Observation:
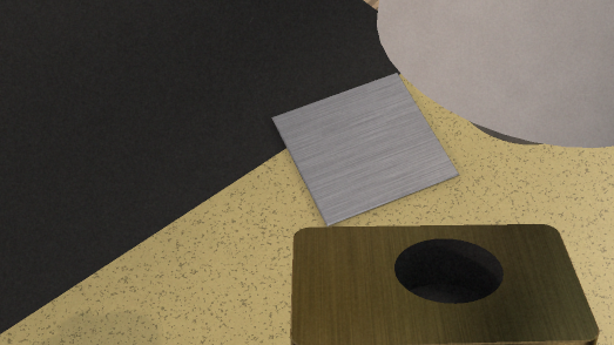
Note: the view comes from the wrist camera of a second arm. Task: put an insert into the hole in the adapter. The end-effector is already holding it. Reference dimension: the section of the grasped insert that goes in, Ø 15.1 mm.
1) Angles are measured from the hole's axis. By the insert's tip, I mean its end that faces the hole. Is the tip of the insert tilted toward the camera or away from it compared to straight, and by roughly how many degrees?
Away from the camera, 9°
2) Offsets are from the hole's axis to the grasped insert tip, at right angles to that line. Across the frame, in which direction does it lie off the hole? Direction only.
right
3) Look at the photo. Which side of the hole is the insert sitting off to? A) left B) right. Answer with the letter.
B
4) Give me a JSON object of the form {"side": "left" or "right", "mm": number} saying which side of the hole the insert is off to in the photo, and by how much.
{"side": "right", "mm": 6.1}
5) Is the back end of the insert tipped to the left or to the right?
right
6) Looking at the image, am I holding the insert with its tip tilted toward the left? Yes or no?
Yes
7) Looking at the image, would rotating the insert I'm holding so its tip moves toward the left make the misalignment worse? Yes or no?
Yes
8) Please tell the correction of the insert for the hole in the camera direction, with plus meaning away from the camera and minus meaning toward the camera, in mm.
+1.1 mm
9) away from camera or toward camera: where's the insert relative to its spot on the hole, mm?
toward camera, 1.1 mm
